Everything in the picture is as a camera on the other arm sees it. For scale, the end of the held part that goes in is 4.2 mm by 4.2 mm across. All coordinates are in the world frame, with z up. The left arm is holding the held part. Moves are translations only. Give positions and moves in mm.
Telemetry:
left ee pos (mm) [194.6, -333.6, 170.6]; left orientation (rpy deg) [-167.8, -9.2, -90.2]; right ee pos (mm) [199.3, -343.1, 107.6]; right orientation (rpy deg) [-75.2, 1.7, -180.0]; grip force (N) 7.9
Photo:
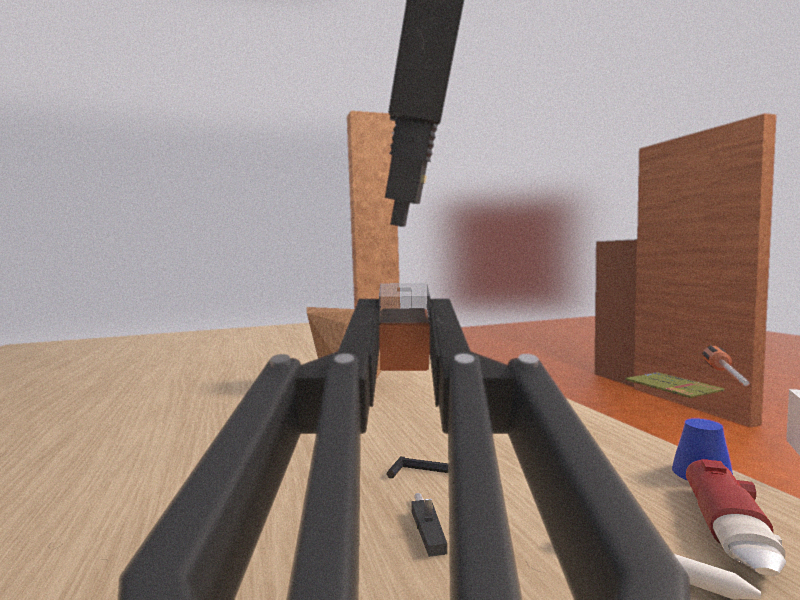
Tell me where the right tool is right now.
[199.3, -343.1, 107.6]

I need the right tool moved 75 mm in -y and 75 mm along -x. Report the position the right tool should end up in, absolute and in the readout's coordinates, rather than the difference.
[124.3, -418.1, 107.6]
